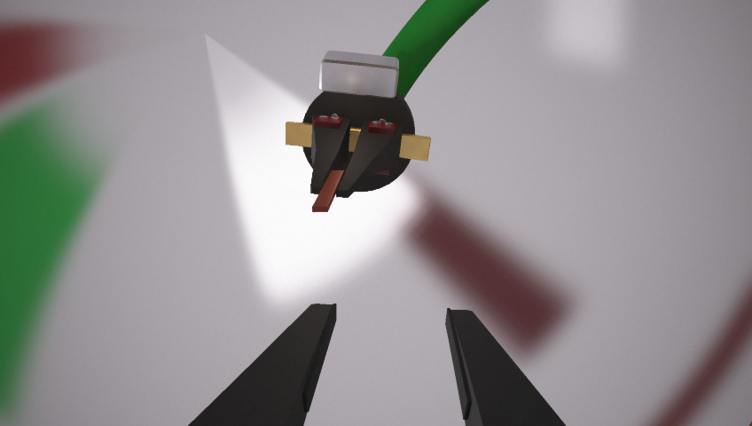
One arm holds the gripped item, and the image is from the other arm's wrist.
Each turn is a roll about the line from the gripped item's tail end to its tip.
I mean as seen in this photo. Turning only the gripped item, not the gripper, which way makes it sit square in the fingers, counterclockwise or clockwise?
clockwise
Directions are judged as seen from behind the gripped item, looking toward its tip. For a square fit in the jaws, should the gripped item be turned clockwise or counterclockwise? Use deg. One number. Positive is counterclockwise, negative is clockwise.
9
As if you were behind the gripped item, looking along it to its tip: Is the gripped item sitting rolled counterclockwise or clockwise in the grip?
clockwise
